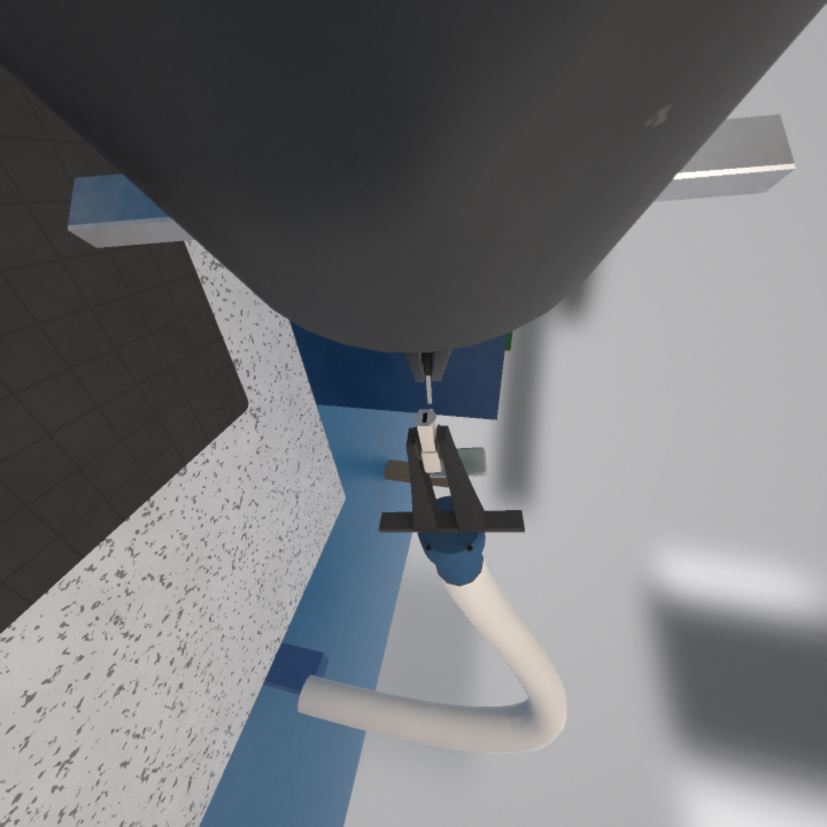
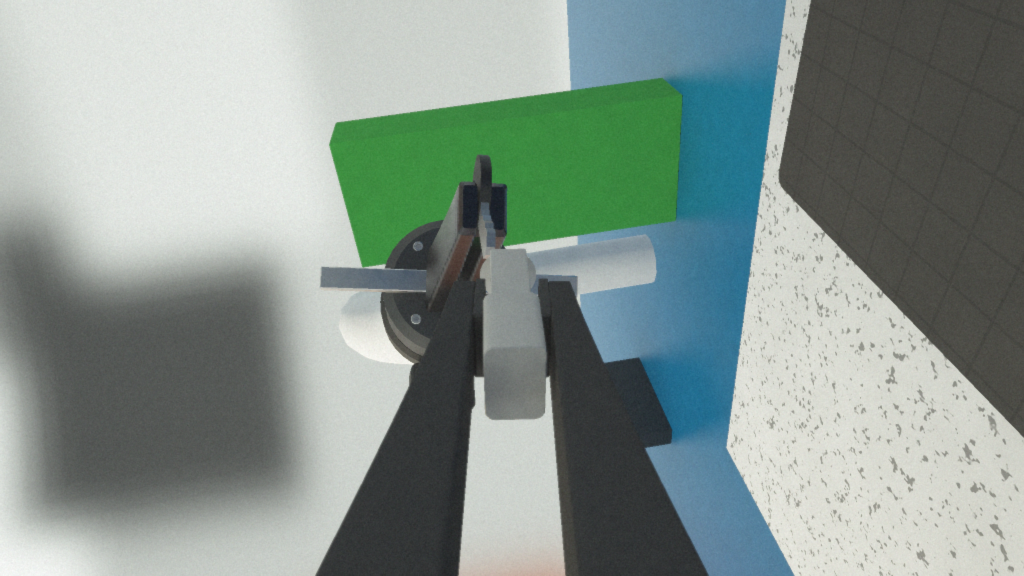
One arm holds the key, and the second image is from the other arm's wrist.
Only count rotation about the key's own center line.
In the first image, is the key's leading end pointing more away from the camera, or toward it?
away
